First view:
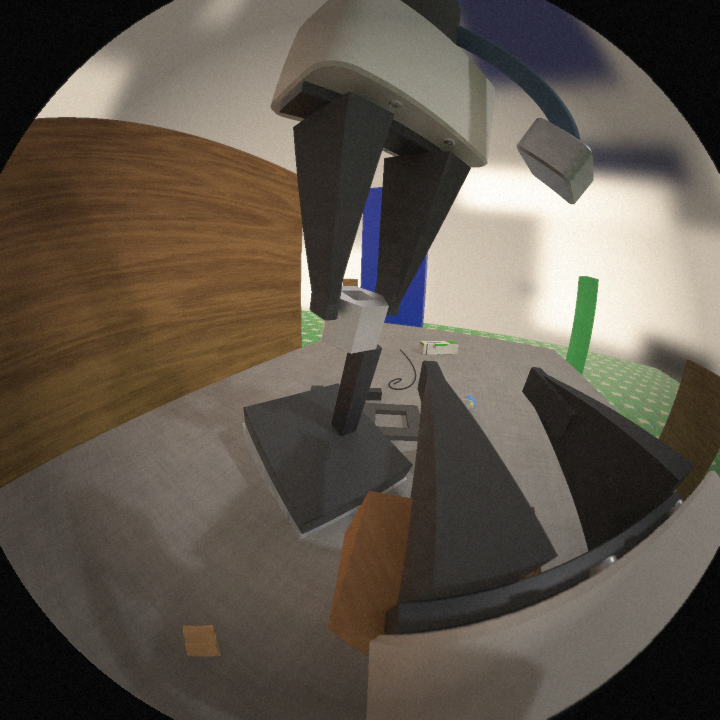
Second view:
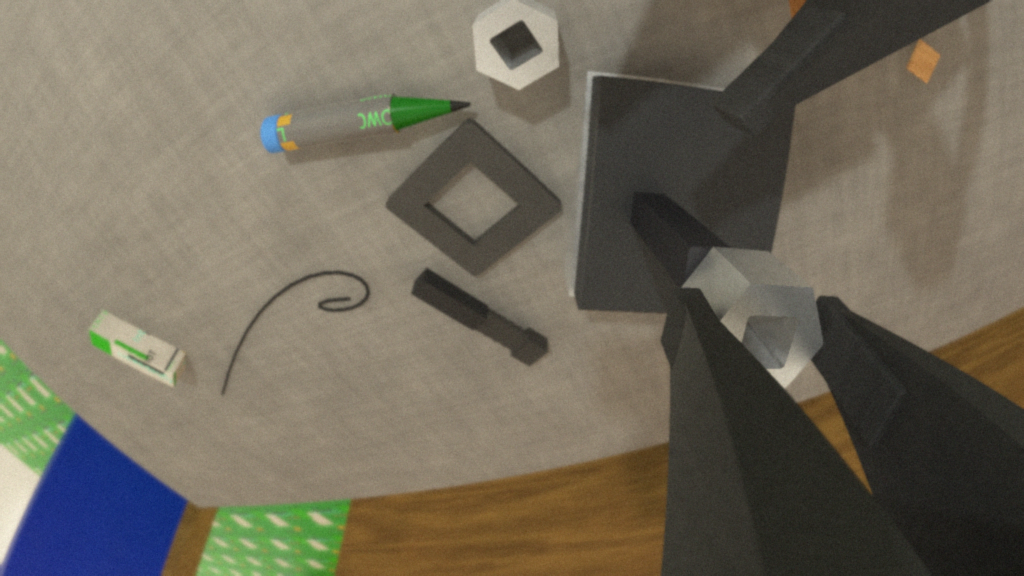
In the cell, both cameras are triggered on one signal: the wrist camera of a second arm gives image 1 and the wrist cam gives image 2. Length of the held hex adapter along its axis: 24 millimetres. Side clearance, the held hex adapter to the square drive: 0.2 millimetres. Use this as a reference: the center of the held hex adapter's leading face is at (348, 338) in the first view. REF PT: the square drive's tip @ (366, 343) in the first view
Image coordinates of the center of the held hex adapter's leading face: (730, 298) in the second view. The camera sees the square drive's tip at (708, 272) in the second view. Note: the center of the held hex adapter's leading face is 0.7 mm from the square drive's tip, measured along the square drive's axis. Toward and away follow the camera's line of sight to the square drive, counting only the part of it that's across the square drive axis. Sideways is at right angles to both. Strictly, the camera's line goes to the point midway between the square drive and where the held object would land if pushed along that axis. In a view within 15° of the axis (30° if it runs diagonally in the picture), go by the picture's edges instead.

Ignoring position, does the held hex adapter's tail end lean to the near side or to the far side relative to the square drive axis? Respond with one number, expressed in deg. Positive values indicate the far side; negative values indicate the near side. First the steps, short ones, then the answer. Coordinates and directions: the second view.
If it were straight, the held hex adapter would be seen about 34° from end-on
It's seen about 33° from end-on
Its tail end leans 34 - 33 = 1° to the near side, so its leading end points to the far side
So: -1

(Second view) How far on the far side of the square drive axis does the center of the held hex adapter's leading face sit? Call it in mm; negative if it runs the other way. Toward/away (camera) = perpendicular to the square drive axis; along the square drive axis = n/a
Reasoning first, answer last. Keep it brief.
The second view: leading end at (730, 298), square drive at (708, 272)
The first view: leading end at (348, 338), square drive at (366, 343)
Let g be the gap along the axis, d the offset away from the second view's camera, and s the offset downward in the second view
s ≈ 0.5 mm
In the second view it looks 8.9 mm out along the axis: 0.5 g + 0.87 d = 8.9
In the first view it looks 0.4 mm out along the axis: 0.89 g - 0.05 d + 0.46 s = 0.4
Solving: g = 0.7 mm, d = 9.8 mm
So: 9.8

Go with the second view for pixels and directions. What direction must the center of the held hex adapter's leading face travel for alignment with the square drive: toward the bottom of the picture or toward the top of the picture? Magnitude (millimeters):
Up, 0.5 mm
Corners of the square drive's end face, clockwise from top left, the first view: (349, 339), (368, 336), (383, 348), (364, 352)
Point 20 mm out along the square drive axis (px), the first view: (375, 308)
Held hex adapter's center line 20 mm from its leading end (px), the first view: (356, 302)
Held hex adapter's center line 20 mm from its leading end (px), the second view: (760, 335)
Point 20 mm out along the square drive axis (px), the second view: (739, 305)
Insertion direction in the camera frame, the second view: [0.02, -0.38, 0.93]
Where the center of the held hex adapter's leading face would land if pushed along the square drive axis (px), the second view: (729, 297)
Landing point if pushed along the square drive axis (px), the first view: (347, 339)
